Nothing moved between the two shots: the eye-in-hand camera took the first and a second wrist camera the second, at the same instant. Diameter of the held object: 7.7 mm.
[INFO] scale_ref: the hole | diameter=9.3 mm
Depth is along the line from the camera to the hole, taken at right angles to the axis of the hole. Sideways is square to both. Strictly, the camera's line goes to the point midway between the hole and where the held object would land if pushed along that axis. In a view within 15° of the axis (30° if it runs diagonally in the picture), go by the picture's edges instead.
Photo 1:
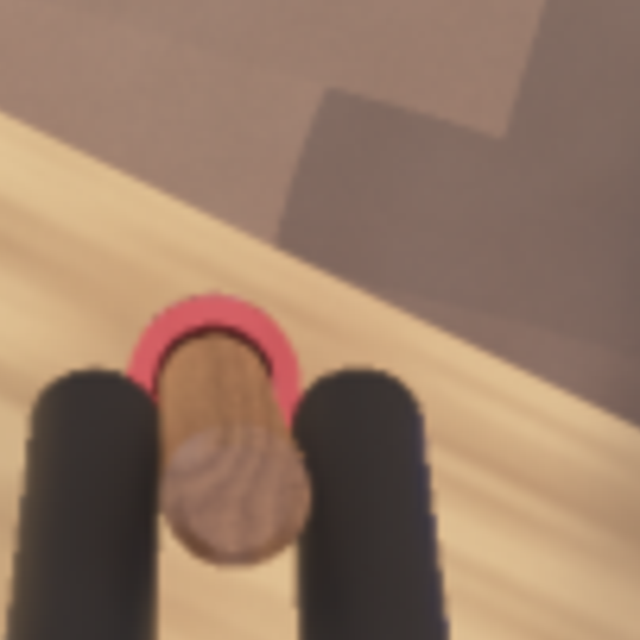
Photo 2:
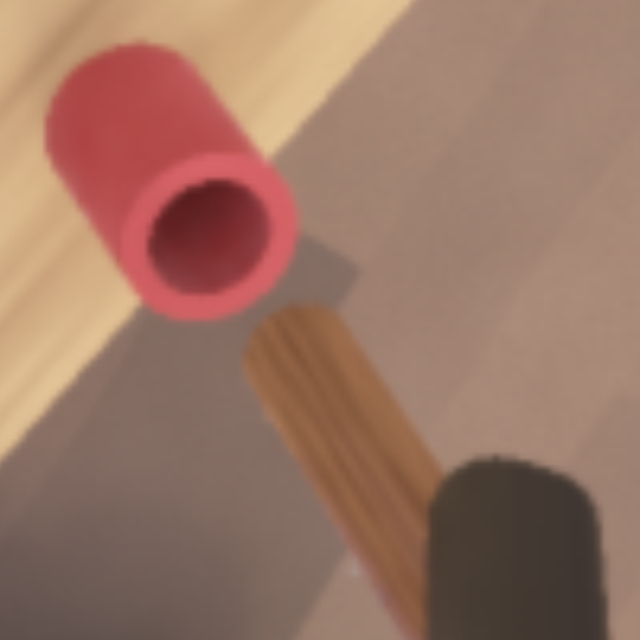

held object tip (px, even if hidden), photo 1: [214, 388]
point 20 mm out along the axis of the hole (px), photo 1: [215, 397]
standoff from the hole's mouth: 16 mm
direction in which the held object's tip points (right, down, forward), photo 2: [-0.34, -0.55, 0.76]

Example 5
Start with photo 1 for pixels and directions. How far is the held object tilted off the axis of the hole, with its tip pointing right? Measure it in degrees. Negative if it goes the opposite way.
-1
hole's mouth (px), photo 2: [210, 238]
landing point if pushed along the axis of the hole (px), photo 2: [216, 238]
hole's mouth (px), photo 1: [213, 384]

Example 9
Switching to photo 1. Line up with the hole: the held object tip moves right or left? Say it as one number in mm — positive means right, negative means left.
0

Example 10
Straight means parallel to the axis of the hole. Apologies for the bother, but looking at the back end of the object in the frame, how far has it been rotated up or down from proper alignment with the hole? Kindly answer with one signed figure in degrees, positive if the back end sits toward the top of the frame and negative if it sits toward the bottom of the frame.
-2°
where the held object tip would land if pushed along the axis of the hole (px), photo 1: [213, 378]
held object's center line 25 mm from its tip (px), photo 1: [220, 421]
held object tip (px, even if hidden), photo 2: [292, 344]
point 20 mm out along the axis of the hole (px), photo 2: [306, 373]
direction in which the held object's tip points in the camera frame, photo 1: [-0.01, -0.10, 0.99]
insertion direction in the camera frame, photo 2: [-0.38, -0.55, 0.75]

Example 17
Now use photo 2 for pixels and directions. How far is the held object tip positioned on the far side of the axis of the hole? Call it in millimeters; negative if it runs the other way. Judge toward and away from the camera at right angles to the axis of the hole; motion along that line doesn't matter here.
0
